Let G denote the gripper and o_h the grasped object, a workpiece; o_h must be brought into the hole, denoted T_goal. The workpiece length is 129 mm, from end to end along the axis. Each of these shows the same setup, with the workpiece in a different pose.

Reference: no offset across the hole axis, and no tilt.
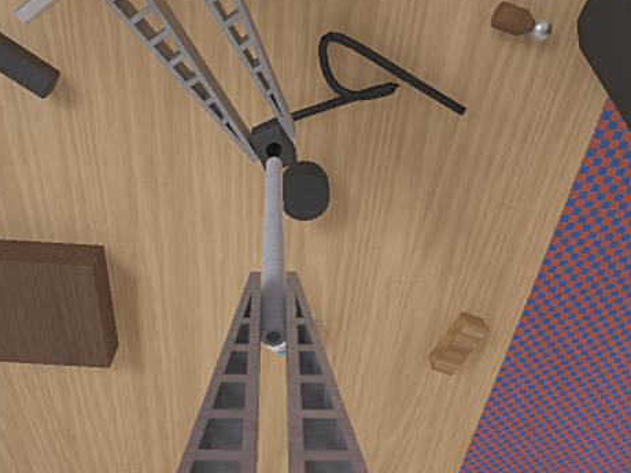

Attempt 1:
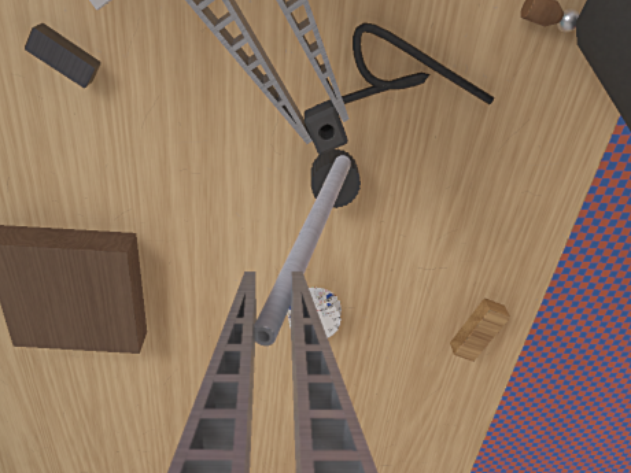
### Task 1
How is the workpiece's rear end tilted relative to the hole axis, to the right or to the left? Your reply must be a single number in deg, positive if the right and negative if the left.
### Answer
-15
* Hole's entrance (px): [327, 132]
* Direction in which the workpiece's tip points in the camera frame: [0.27, -0.58, 0.77]

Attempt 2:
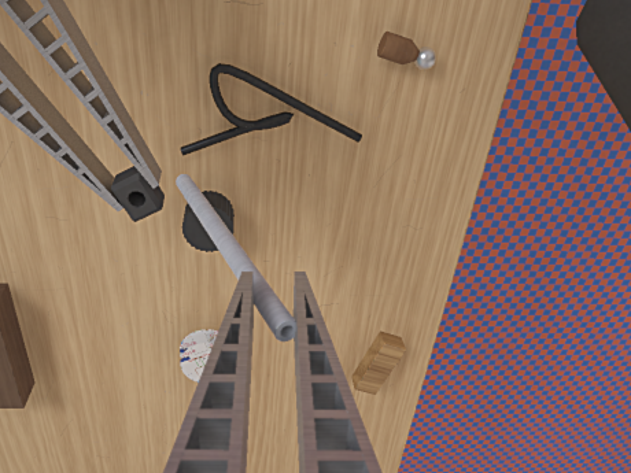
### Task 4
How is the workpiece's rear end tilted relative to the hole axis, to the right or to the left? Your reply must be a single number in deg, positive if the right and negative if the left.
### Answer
+15
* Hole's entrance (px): [136, 199]
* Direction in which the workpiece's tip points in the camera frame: [-0.35, -0.51, 0.79]

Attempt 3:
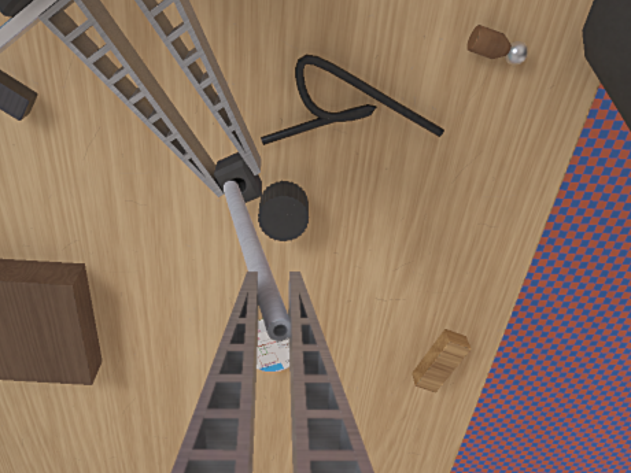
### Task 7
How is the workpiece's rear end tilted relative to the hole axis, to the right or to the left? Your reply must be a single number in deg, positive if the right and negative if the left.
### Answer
+9
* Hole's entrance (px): [238, 185]
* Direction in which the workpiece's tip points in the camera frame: [-0.17, -0.49, 0.85]

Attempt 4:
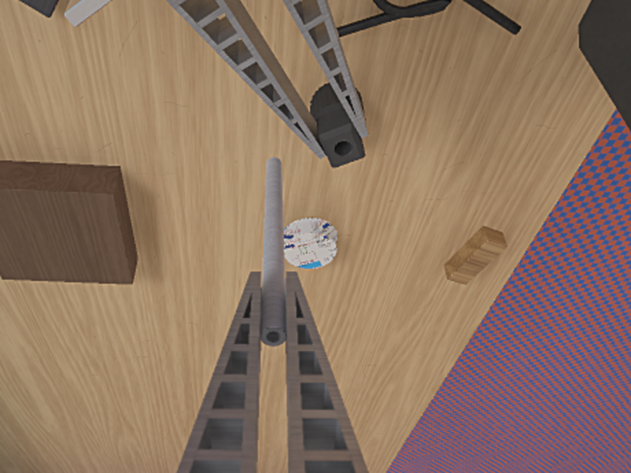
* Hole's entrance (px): [343, 149]
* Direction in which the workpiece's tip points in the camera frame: [0.01, -0.59, 0.81]

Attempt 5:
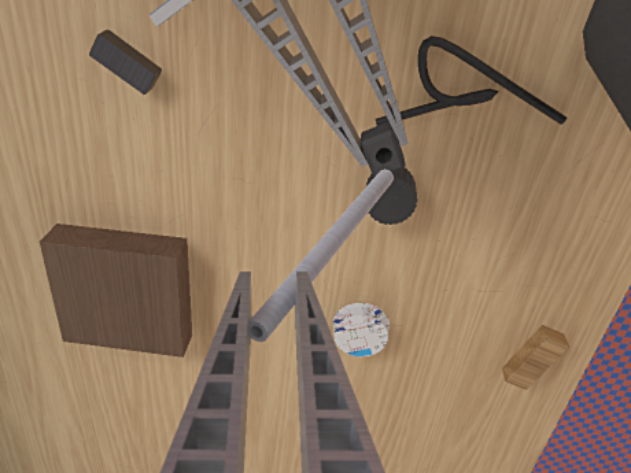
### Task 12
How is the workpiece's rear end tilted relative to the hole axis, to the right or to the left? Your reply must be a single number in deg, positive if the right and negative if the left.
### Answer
-19
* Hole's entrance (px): [384, 156]
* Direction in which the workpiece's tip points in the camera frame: [0.44, -0.51, 0.74]

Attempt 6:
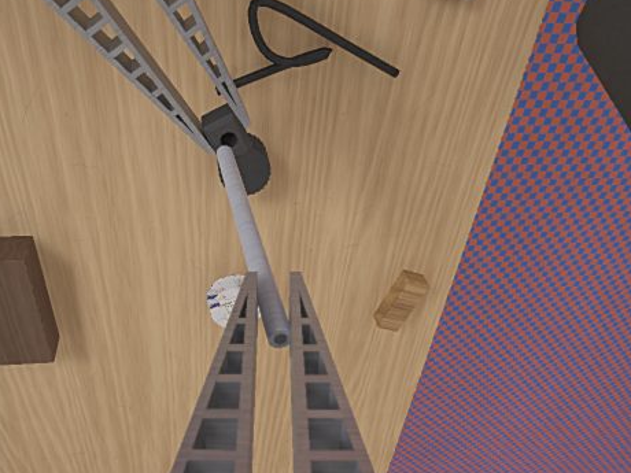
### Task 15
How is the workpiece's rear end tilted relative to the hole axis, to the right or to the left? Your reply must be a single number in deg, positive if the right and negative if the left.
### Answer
+2
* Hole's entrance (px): [228, 140]
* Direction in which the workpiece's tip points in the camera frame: [-0.19, -0.62, 0.76]

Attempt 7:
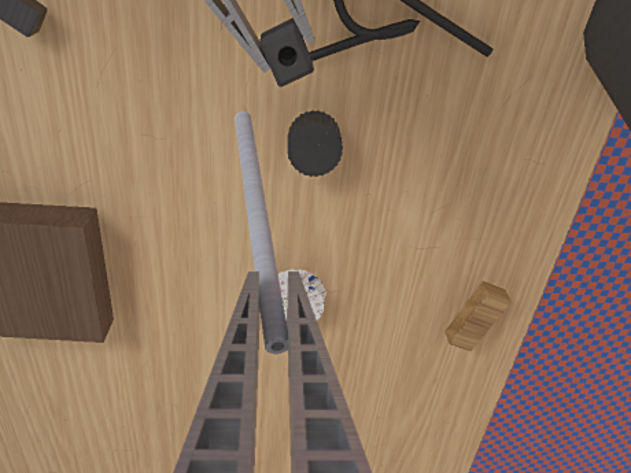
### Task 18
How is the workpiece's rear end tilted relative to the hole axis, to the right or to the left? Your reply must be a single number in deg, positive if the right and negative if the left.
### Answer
+7
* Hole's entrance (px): [287, 56]
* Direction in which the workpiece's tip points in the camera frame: [-0.11, -0.73, 0.67]
